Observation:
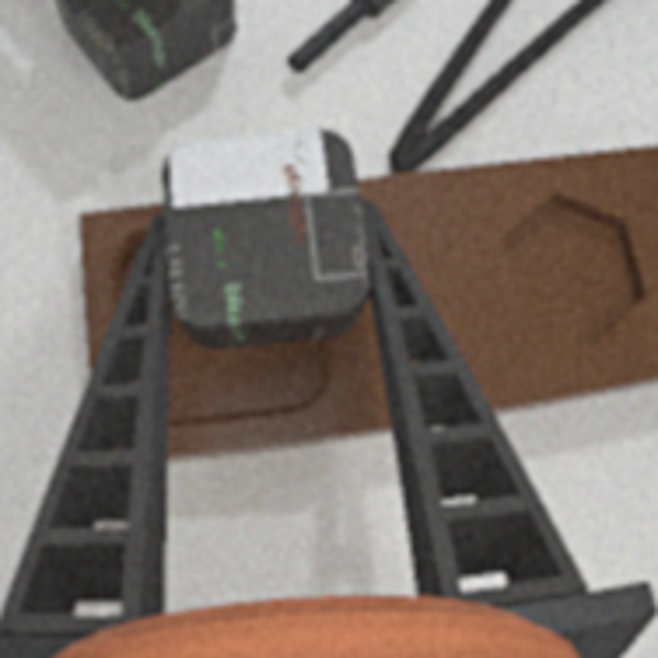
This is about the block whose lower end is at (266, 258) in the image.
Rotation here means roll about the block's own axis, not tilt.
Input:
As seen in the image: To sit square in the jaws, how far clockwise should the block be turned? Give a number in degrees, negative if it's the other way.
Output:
2.0
